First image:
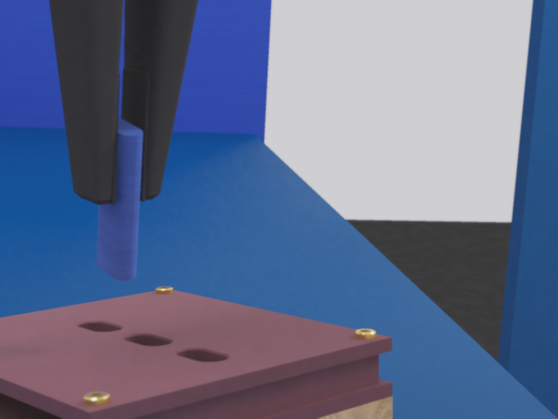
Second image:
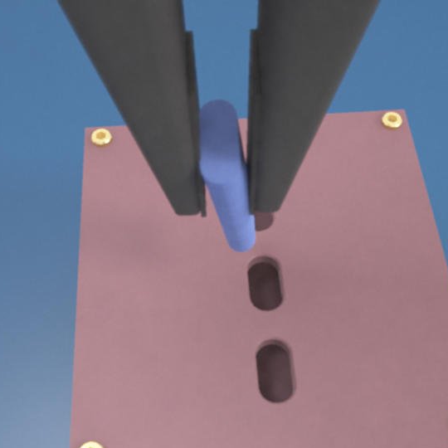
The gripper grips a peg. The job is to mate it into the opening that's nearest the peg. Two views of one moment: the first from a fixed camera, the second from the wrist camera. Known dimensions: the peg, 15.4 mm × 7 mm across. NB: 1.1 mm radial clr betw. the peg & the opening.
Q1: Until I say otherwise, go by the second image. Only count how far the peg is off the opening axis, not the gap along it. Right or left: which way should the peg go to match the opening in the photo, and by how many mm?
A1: Right, 7.0 mm
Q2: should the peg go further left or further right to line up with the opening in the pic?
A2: further right
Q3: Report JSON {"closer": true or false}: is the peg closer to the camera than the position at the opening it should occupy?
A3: {"closer": false}
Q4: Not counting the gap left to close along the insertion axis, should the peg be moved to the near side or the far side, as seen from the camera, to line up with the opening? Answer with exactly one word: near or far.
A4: near
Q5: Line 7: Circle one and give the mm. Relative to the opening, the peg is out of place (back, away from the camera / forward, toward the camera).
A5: Back, away from the camera, 4.7 mm
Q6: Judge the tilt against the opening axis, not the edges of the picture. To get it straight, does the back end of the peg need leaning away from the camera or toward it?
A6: Away from the camera
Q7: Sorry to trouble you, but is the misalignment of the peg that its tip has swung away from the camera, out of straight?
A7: Yes
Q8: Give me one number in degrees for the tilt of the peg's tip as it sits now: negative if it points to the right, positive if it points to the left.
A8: -4°
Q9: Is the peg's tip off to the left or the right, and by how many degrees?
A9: The right, 4°
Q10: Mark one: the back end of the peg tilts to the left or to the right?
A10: left
